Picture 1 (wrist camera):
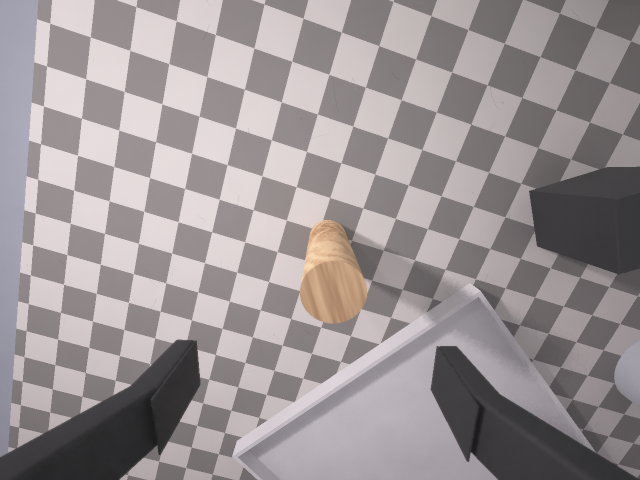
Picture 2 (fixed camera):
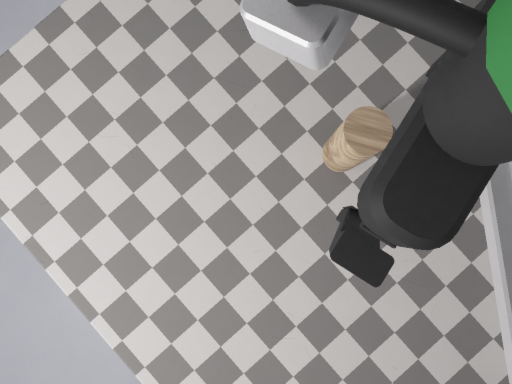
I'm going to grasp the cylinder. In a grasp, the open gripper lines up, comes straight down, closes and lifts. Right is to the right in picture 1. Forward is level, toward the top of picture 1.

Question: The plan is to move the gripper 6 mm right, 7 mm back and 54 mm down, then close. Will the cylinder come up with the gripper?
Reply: No

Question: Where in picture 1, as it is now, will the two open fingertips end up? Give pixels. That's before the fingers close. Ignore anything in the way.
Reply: (248, 312) and (407, 316)
